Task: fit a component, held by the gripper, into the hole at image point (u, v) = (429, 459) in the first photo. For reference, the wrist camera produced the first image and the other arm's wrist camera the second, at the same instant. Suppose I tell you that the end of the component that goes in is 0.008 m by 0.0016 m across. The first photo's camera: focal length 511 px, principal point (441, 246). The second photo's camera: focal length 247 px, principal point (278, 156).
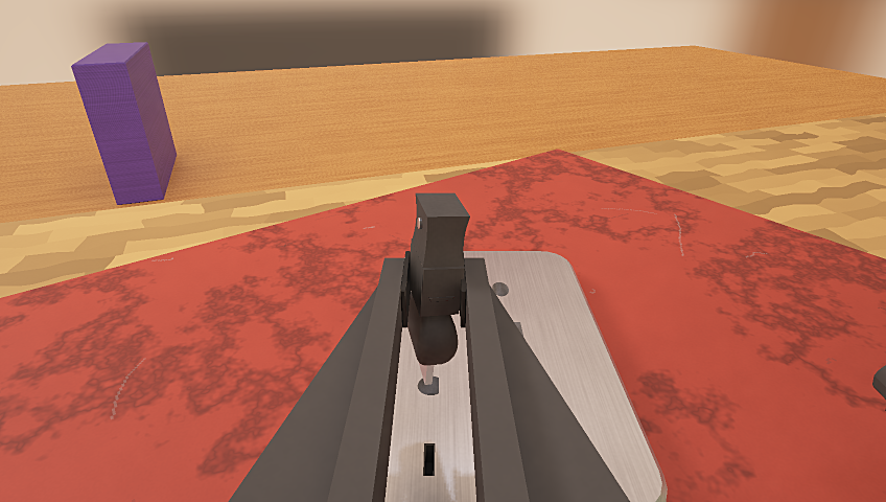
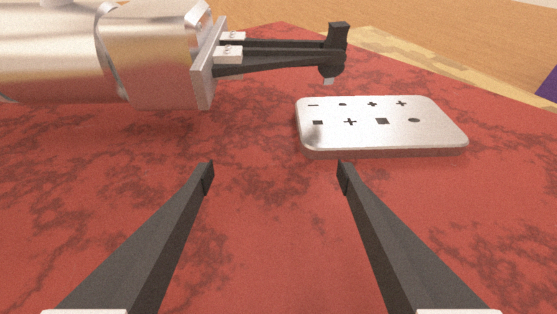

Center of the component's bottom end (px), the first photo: (424, 373)
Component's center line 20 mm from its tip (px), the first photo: (431, 302)
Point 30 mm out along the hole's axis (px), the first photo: (427, 360)
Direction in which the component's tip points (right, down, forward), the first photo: [-0.09, 0.88, 0.46]
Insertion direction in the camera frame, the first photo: [0.00, 0.88, 0.48]
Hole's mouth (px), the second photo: (313, 105)
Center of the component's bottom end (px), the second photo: (327, 84)
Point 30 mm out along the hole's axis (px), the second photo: (317, 69)
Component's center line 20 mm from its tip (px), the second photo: (332, 58)
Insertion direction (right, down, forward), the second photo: [0.00, 0.74, 0.68]
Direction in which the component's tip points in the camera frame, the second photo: [-0.02, 0.67, 0.74]
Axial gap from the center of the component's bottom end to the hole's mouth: 18 mm
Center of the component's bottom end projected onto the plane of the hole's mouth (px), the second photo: (325, 104)
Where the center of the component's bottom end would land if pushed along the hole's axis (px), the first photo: (426, 426)
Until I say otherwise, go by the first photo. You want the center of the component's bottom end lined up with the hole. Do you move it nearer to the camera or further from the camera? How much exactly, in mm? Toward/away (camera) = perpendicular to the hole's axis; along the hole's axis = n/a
10 mm nearer
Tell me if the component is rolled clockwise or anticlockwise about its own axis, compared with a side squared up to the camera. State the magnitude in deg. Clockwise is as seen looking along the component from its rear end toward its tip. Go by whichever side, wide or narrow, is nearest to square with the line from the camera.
16° anticlockwise
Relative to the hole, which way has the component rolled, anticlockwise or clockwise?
Anticlockwise
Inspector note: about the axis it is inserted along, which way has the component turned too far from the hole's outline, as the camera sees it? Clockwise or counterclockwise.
counterclockwise
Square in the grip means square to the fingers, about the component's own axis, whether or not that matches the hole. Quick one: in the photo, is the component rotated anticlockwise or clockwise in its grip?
It's rotated anticlockwise in its grip.
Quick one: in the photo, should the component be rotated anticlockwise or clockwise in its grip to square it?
It should be rotated clockwise in its grip.
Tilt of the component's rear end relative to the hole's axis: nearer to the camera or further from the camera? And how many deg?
1° further
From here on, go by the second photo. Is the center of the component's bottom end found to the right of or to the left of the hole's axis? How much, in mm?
9 mm right
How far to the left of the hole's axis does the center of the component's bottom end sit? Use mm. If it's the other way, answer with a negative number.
-9
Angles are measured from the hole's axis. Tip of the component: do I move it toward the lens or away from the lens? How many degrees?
Toward the lens, 5°
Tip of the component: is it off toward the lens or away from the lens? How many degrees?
Away from the lens, 5°
